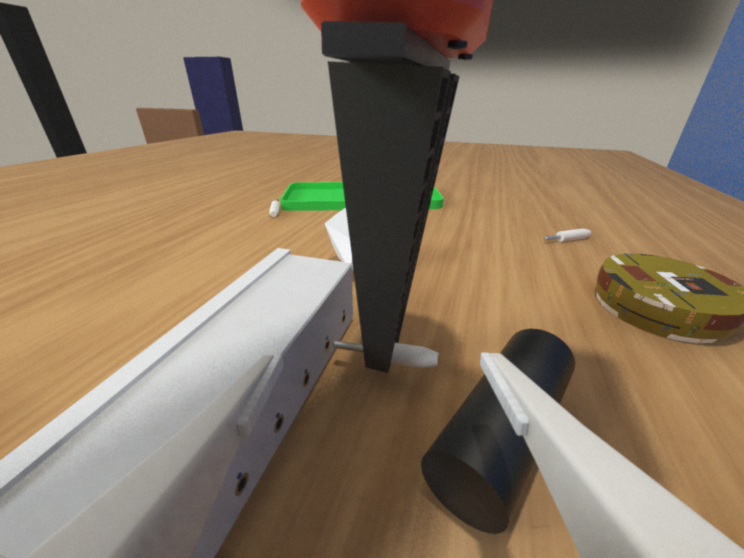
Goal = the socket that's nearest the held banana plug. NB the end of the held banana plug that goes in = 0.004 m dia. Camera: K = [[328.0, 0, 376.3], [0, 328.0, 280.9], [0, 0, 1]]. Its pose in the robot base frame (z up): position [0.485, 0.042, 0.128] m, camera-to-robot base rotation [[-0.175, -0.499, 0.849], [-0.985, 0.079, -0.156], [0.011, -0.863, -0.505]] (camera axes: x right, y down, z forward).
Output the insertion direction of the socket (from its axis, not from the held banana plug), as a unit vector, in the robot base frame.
[0.44, 0.90, 0.00]
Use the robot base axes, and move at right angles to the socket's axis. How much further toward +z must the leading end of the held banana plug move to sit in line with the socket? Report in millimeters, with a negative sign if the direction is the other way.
0
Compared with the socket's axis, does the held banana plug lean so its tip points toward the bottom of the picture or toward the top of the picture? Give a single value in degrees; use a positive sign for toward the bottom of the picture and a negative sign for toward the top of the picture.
+2.7
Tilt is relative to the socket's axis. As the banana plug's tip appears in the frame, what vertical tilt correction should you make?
Tip tilted up
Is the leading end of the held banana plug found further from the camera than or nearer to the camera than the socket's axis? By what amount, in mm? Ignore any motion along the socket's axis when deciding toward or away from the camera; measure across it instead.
1 mm further
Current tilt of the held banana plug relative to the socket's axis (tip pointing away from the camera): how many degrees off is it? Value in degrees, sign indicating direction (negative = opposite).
+1.4
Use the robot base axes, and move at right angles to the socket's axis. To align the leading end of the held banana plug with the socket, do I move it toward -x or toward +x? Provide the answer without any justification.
-x
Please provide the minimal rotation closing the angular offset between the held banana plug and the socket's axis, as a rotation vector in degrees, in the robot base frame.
[3, -1, -1]
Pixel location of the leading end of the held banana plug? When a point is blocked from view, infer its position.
[334, 344]
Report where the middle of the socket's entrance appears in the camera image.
[327, 345]
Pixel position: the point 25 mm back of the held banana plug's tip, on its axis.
[380, 351]
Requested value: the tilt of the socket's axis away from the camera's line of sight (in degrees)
70.4
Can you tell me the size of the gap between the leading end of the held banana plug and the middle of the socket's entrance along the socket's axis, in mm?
3
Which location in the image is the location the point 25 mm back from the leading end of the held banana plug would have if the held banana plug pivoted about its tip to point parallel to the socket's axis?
[380, 353]
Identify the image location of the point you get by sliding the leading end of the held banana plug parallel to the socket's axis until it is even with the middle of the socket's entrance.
[328, 343]
